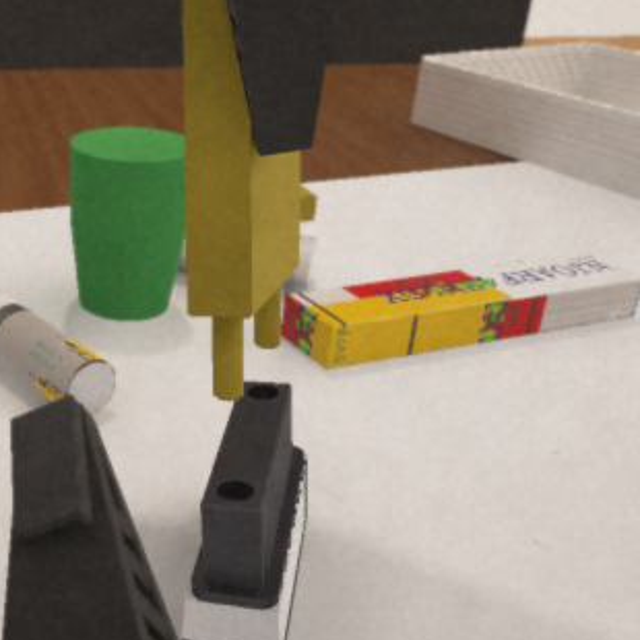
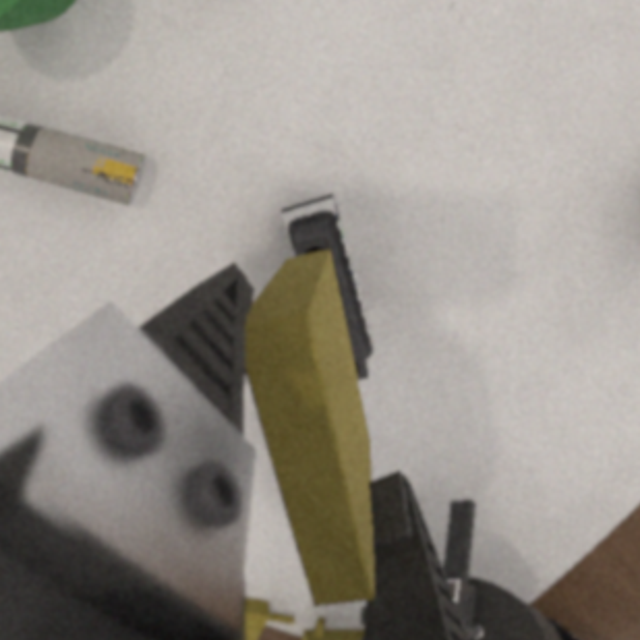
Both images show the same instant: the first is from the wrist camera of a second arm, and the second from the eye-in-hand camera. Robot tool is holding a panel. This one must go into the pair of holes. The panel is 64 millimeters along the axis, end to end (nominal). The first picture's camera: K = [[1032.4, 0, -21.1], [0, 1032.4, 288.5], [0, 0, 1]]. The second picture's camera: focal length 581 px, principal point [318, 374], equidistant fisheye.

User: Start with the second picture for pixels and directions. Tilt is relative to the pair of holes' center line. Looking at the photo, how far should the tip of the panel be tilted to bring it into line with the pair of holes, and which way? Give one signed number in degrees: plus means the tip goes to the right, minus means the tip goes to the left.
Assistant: -3°
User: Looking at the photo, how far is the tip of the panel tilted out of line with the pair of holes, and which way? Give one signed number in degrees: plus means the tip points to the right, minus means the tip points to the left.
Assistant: 3°
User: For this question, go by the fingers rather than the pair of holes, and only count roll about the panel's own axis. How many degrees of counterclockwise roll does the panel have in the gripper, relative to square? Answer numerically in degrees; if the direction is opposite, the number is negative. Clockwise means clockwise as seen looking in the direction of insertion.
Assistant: -20
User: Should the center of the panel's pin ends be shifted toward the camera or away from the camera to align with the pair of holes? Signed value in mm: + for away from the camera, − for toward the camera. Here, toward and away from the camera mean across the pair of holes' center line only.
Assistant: 0.5
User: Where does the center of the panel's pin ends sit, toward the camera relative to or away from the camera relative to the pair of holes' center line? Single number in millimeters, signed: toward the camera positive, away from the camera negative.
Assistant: 0.5
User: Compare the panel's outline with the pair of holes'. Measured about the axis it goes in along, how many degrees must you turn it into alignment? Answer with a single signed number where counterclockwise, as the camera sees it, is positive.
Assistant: +3 degrees
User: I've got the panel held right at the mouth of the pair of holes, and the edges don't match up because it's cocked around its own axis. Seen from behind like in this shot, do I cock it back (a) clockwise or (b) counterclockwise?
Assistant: b
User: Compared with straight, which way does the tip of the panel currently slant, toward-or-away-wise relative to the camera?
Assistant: Away from the camera
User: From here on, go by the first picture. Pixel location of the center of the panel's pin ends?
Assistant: [249, 370]
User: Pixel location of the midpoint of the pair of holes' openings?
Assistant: [250, 437]
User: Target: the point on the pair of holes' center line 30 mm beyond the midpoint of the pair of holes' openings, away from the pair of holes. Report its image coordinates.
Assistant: [245, 263]
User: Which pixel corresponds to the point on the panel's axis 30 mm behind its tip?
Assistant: [249, 179]
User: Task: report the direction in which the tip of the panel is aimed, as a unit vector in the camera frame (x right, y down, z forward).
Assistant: [0.05, 0.98, 0.18]
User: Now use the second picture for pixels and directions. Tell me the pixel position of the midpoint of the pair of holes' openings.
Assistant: [333, 315]
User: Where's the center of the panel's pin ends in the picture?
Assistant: [333, 336]
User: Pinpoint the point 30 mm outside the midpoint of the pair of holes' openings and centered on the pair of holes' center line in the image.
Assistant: [335, 379]
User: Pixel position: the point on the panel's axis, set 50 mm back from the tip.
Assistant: [318, 433]
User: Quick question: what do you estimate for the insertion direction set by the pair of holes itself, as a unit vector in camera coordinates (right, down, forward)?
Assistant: [0.01, -0.52, 0.85]
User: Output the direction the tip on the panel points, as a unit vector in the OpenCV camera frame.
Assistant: [0.07, -0.35, 0.93]
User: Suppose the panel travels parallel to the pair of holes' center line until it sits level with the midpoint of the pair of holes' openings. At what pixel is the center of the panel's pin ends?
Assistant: [333, 313]
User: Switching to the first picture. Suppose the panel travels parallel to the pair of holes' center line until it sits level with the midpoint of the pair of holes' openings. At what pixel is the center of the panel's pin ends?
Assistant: [251, 436]
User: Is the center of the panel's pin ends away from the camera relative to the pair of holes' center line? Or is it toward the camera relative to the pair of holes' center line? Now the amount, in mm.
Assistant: Away, 0.4 mm
